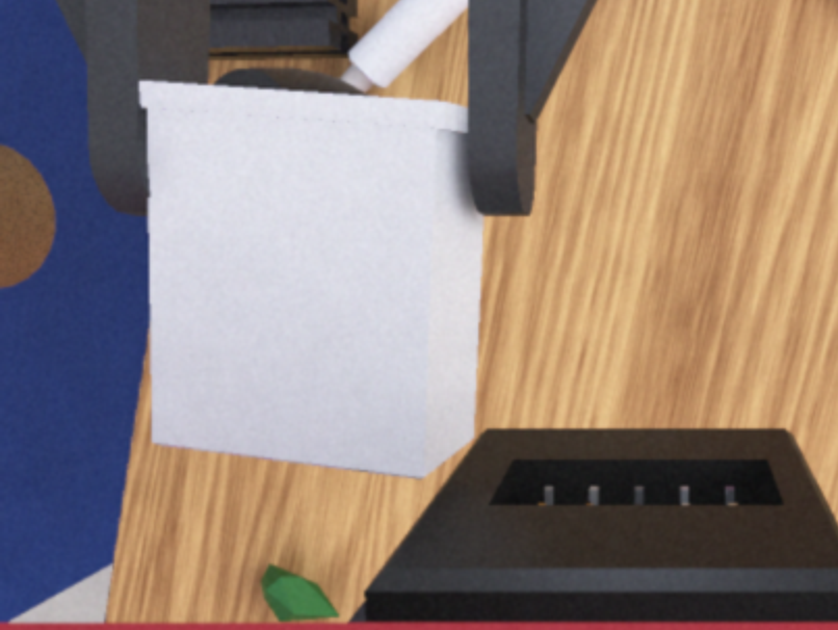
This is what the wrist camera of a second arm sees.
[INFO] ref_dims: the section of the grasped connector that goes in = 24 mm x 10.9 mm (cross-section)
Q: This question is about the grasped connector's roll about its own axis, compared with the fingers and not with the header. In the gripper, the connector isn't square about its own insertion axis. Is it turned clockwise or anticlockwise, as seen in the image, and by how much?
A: clockwise, 8°
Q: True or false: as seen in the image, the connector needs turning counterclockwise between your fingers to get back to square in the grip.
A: True
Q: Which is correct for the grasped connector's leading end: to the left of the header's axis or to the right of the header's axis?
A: left
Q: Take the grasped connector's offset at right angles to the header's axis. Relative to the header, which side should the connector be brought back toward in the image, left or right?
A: Right
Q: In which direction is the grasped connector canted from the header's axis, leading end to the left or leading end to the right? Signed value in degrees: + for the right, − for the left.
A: -4
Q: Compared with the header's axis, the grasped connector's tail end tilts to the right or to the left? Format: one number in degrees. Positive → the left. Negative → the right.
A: -4
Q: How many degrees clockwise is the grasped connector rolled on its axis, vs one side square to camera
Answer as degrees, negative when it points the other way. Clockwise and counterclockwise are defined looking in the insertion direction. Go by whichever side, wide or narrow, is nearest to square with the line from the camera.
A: 30
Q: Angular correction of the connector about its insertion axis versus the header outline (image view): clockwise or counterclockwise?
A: counterclockwise
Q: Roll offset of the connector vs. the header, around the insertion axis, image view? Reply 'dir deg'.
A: cw 8
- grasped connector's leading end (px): [321, 443]
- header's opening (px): [638, 480]
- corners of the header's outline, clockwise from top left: [513, 459], [767, 459], [784, 505], [487, 505]
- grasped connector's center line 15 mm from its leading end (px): [323, 275]
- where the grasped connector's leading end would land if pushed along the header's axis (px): [323, 483]
